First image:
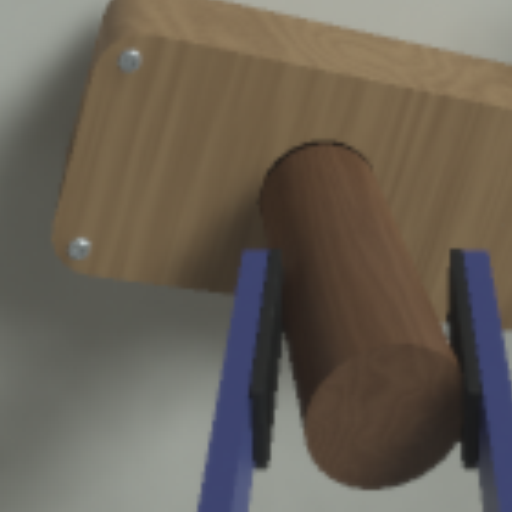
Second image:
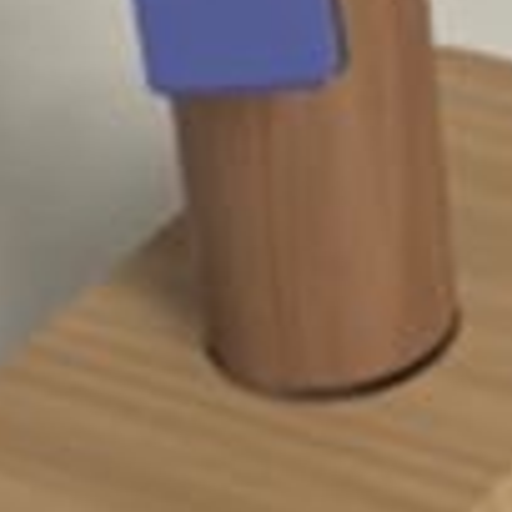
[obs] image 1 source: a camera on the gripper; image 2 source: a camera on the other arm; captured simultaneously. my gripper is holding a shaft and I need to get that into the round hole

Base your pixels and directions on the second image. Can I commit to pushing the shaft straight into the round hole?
Yes. It's lined up and straight, so slide it straight in.
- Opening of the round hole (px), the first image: [318, 195]
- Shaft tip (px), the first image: [319, 199]
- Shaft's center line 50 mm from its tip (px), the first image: [377, 381]
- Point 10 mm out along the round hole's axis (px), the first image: [327, 223]
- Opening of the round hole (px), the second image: [332, 324]
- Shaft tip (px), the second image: [330, 309]
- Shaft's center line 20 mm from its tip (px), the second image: [308, 119]
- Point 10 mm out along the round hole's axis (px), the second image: [321, 232]
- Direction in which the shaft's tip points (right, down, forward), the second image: [0.04, 0.87, 0.50]
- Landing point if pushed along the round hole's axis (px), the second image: [332, 324]
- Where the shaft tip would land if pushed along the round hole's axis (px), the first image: [318, 195]
